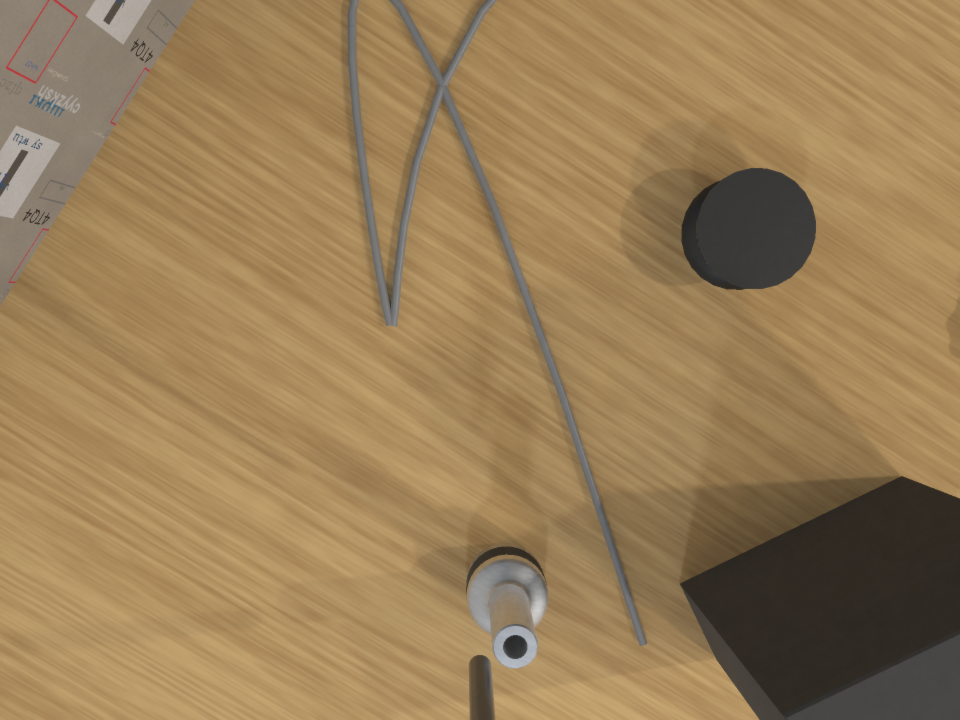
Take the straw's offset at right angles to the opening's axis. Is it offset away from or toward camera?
Away

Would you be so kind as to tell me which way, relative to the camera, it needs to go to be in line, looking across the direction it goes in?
Toward the camera

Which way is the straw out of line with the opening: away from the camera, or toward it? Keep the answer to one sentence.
It is out of line away from the camera.

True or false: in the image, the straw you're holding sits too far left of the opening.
True

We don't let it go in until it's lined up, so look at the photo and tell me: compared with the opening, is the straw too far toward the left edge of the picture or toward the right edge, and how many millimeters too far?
Toward the left edge, 9 mm

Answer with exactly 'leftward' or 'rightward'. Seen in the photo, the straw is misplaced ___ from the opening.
leftward
